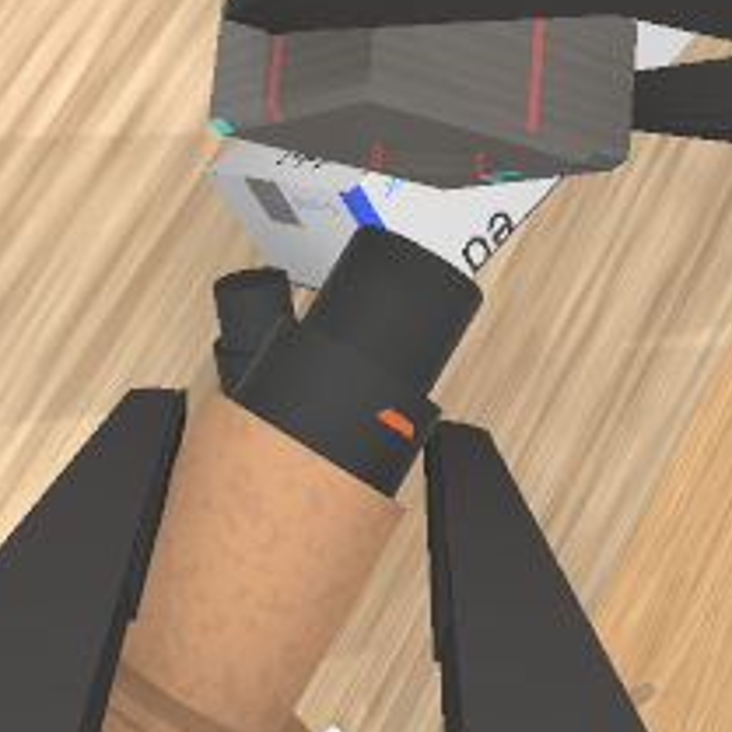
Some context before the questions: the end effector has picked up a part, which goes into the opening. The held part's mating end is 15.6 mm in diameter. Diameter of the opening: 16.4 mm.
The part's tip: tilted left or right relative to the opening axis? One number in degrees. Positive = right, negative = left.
24.6

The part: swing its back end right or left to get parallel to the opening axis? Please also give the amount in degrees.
Right, 24.6 degrees

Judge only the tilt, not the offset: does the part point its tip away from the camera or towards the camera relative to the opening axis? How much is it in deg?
Away, 4.4 degrees

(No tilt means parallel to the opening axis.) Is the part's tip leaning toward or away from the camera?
It's leaning away from the camera.
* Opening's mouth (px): x=424, y=159
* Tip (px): x=421, y=260
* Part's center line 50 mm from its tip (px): x=175, y=677
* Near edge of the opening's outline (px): x=425, y=143
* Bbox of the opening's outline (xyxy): [348, 142, 501, 176]
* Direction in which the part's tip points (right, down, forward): [0.52, -0.84, 0.13]
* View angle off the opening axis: 78.0 degrees
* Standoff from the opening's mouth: 10.7 mm
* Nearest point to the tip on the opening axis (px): x=415, y=258
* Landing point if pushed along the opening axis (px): x=430, y=163
